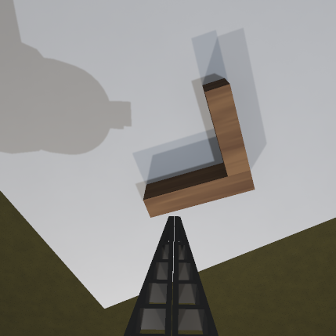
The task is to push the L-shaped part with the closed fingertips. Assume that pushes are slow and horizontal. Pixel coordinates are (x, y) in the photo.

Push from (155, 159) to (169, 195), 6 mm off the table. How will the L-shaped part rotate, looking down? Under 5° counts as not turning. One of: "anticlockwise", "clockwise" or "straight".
anticlockwise
